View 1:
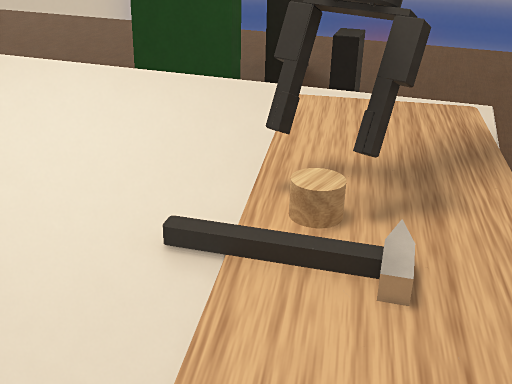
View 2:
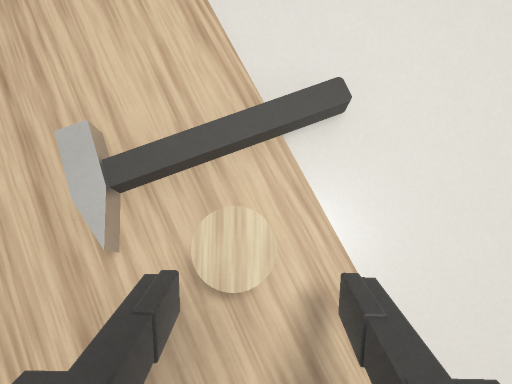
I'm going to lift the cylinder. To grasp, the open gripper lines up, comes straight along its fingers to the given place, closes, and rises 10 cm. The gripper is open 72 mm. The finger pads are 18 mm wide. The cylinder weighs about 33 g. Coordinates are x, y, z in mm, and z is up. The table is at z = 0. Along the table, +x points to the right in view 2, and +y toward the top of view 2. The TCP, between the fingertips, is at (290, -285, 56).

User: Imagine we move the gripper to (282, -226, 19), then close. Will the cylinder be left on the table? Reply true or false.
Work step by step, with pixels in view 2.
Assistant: Open fingertips: (187, 187) and (306, 188)
Their height above the table: 19 mm
Way in: clear.
The fingers overlap it by 21 mm from their tips.
They only catch its edge, so the first finger pushes it aside.
Answer: true

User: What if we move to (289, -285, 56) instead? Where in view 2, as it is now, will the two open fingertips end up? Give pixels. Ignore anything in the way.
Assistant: (178, 291) and (337, 294)

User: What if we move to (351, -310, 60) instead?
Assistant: (318, 353) and (490, 356)

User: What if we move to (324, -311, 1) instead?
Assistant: (255, 331) and (377, 333)

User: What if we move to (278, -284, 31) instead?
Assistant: (168, 286) and (305, 288)
